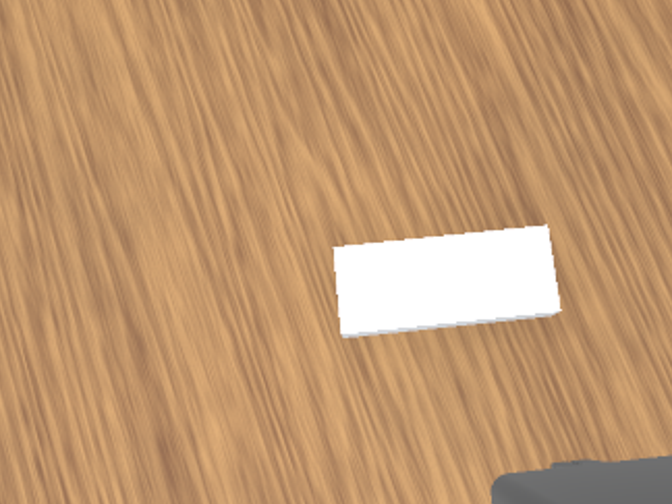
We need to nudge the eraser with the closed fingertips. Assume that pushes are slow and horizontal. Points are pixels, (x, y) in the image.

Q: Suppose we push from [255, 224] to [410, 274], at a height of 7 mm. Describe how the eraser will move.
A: It slides along with almost no turn.
